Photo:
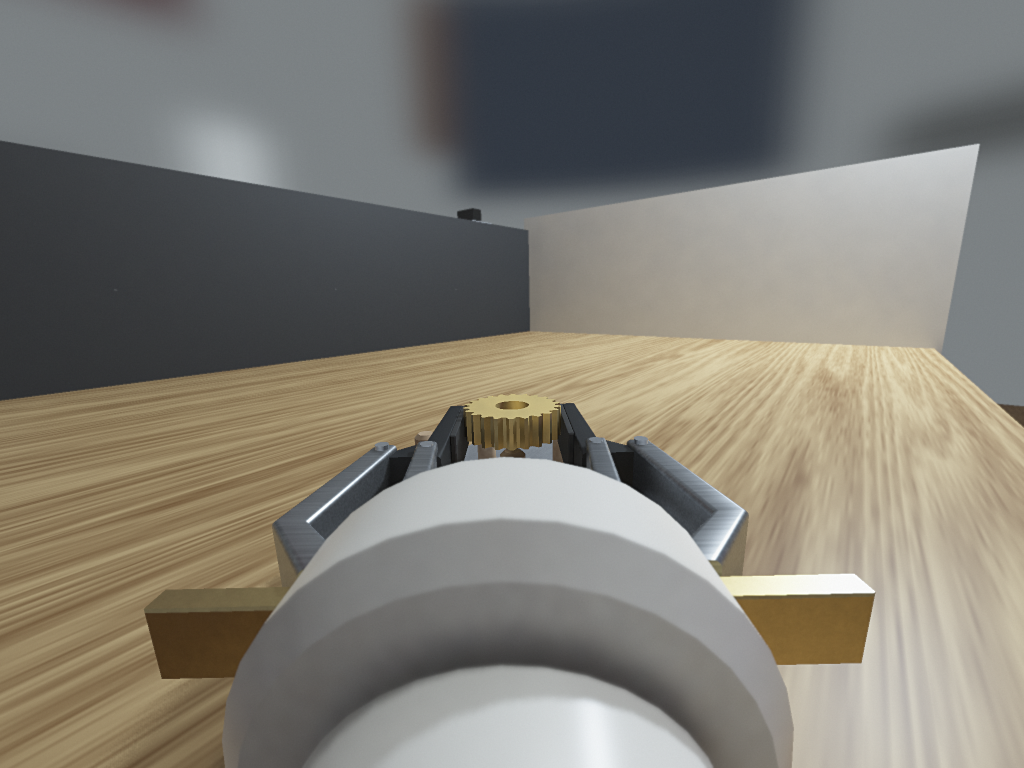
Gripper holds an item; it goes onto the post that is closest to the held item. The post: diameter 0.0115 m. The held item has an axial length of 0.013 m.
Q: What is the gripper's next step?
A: It's lined up and straight, so guide it straight on.
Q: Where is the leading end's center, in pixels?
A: (512, 433)
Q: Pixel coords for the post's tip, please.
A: (512, 450)
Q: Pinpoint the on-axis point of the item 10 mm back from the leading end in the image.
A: (512, 411)
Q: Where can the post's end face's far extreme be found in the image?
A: (512, 447)
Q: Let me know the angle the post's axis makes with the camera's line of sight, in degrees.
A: 69°
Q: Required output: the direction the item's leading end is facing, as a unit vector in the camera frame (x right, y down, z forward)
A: [0.02, 0.98, 0.20]
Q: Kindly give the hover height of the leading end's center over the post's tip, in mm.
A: 8 mm
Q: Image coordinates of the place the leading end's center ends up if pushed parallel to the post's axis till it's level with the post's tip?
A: (513, 450)
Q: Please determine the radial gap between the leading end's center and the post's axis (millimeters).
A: 0 mm
